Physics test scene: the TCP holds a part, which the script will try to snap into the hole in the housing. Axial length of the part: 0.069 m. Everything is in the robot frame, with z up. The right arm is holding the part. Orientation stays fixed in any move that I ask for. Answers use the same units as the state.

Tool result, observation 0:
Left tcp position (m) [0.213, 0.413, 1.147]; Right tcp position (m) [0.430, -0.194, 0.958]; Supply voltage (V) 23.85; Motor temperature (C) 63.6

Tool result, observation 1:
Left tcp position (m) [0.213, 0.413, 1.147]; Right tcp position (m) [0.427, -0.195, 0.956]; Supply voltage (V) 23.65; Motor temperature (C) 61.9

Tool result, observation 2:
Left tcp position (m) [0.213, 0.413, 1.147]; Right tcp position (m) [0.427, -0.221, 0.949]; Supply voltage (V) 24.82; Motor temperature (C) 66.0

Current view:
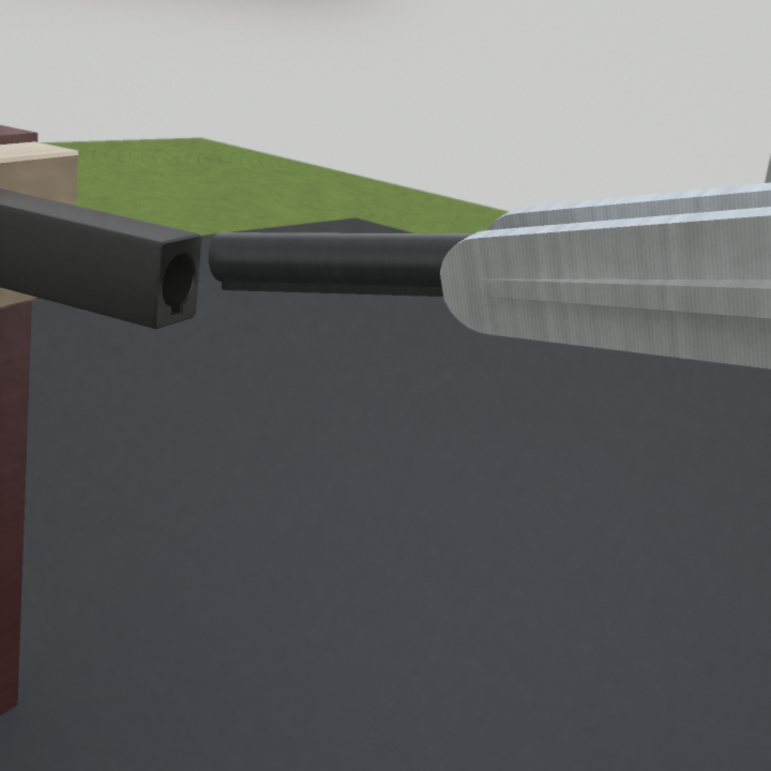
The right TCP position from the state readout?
[0.427, -0.221, 0.949]
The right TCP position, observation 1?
[0.427, -0.195, 0.956]
